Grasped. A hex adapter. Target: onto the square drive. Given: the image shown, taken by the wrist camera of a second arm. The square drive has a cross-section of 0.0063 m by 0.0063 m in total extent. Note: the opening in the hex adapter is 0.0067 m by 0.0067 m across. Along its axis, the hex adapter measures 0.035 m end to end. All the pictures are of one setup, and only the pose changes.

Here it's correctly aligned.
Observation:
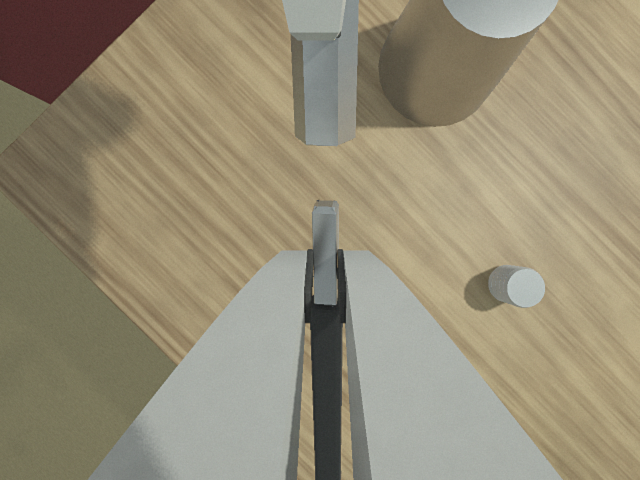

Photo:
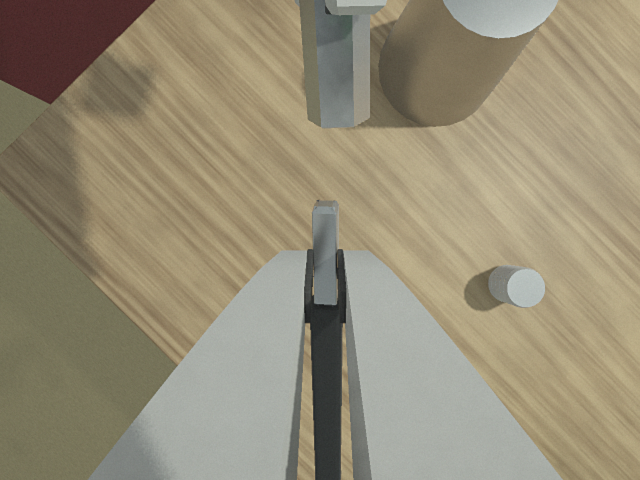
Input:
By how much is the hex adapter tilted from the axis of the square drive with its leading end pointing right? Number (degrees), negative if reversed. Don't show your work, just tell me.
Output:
2

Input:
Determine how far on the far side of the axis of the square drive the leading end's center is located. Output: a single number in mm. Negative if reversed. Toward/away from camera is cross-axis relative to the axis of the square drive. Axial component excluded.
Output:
-0.2

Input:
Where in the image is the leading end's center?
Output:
(338, 119)

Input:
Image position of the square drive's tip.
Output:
(325, 203)

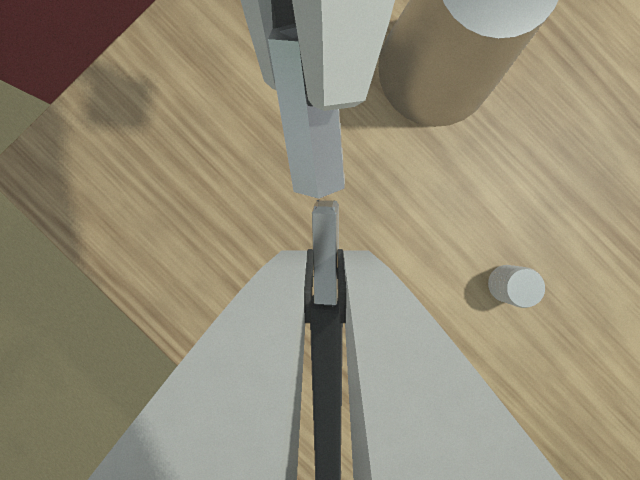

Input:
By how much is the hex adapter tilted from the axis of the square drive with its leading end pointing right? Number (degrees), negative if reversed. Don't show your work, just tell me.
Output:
5

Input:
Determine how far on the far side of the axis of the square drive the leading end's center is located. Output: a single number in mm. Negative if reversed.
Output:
0.4

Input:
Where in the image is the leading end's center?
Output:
(319, 183)

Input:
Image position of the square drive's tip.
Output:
(325, 203)

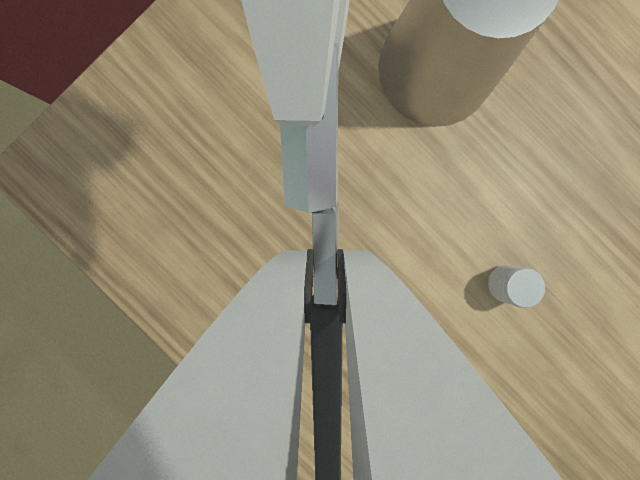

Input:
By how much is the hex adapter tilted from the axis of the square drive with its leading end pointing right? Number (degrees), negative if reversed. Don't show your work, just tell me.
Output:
0

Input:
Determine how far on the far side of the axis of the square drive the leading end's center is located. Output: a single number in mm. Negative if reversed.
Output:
-2.0

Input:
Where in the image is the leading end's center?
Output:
(311, 200)

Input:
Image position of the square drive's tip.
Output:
(325, 203)

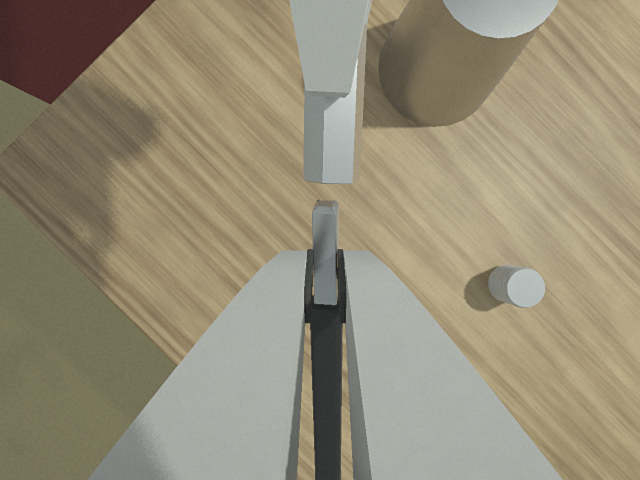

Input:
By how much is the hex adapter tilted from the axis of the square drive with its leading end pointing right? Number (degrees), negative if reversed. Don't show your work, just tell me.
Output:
-2

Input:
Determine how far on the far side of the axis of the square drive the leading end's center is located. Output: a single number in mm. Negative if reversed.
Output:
-0.1

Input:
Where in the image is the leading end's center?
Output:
(331, 180)

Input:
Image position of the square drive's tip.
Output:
(325, 203)

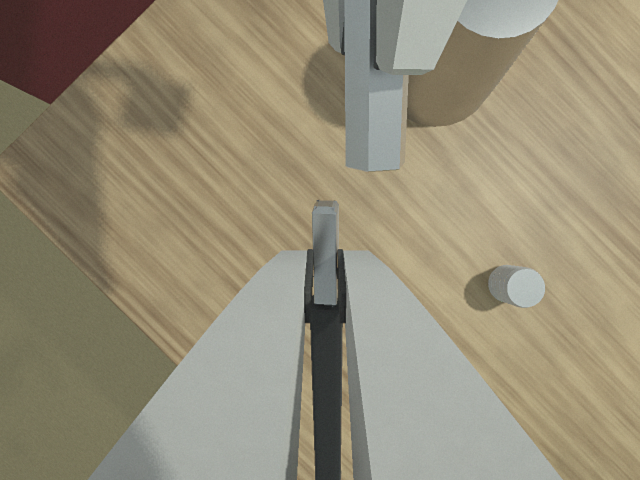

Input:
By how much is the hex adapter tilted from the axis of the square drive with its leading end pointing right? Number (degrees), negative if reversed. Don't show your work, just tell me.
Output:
1

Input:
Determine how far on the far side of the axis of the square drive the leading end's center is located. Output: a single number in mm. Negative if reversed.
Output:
-3.4

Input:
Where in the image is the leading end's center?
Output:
(375, 165)

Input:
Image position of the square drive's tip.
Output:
(325, 203)

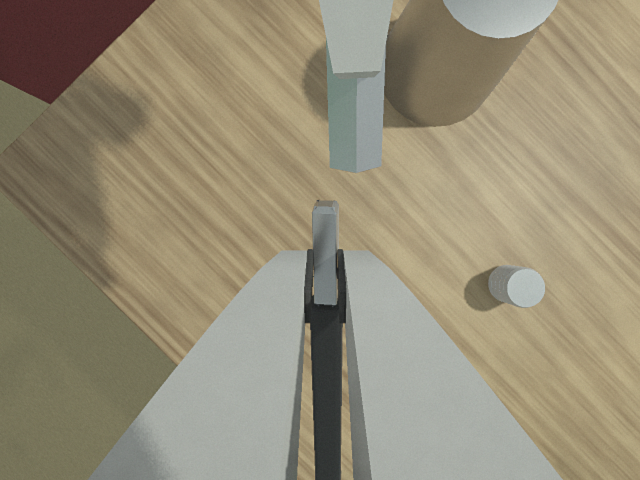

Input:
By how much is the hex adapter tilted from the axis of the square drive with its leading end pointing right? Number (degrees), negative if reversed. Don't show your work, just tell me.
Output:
1

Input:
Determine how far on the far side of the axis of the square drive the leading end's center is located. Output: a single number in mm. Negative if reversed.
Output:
2.8

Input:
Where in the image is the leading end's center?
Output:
(354, 162)

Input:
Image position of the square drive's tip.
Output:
(325, 203)

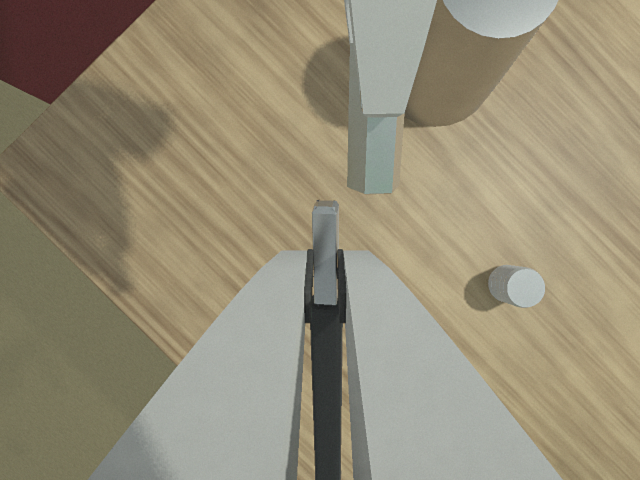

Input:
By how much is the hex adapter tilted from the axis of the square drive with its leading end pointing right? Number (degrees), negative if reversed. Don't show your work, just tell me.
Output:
0

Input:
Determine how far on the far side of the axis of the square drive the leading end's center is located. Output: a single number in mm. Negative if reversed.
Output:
9.1

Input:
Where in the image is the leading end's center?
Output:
(373, 187)

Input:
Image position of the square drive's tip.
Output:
(325, 203)
